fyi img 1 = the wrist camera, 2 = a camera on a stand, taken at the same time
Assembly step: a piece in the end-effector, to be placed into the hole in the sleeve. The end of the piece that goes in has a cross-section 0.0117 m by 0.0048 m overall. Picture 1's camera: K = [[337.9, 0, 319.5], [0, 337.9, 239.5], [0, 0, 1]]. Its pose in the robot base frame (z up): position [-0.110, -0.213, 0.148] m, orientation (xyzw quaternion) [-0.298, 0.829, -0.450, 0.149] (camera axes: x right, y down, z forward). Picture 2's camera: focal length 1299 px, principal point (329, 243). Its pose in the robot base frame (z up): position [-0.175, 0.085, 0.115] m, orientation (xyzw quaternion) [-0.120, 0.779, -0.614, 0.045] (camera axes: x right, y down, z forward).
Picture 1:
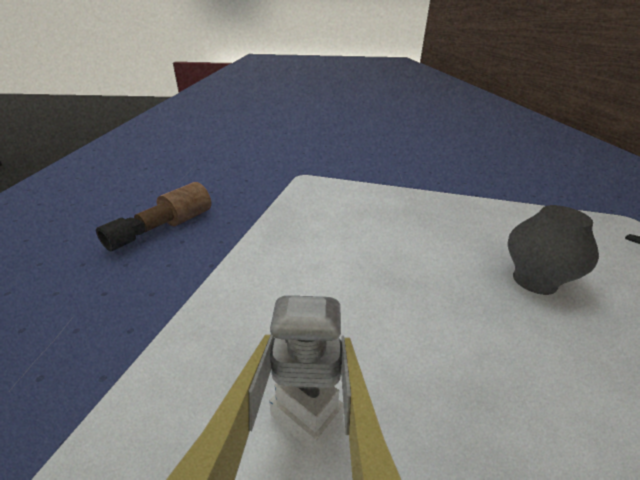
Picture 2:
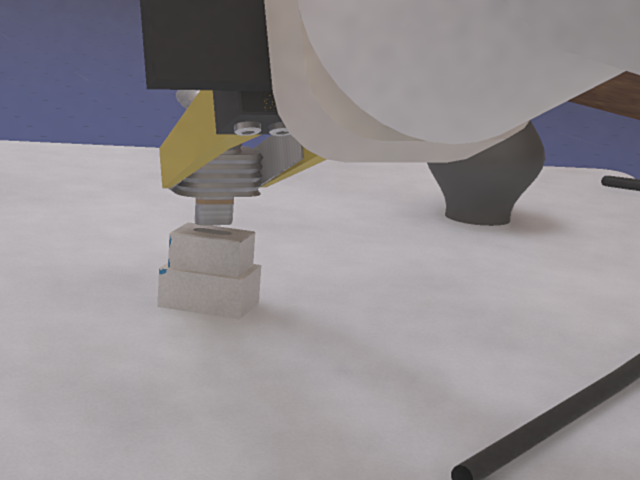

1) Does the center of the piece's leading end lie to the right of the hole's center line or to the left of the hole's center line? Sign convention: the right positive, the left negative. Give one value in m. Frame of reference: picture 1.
0.0000
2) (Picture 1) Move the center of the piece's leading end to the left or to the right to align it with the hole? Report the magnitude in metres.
0.0000 m
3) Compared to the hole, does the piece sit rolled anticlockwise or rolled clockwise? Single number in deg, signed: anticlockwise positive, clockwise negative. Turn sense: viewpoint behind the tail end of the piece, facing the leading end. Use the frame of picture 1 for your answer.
37
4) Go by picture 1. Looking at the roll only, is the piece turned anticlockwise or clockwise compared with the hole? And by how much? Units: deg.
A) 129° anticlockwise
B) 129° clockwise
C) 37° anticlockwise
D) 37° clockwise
C
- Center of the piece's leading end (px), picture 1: (306, 383)
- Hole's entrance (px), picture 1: (306, 386)
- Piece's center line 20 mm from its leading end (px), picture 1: (306, 350)
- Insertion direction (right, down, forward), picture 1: [-0.02, 0.83, 0.55]
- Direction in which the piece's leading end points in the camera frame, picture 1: [-0.02, 0.83, 0.55]
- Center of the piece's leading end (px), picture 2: (213, 223)
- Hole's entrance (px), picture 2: (213, 231)
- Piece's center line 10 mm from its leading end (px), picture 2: (215, 190)
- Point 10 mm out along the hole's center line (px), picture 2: (214, 198)
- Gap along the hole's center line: 0.0025 m
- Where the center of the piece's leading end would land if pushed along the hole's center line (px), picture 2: (213, 231)
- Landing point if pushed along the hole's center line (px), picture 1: (306, 386)
